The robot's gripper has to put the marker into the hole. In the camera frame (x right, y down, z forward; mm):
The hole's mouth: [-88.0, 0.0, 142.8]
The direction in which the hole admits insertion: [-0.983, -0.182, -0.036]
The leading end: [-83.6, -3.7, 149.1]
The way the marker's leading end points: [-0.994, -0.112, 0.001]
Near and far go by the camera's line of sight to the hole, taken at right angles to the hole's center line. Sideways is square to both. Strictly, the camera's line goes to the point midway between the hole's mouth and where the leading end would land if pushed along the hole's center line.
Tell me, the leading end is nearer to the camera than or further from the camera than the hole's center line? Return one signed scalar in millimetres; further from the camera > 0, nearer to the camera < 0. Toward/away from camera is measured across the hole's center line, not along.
6
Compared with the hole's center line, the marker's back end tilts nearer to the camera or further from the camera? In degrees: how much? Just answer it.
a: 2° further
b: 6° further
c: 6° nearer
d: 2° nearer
d
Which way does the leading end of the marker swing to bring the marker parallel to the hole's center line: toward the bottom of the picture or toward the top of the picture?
up
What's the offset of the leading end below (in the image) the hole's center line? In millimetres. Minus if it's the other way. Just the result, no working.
-5
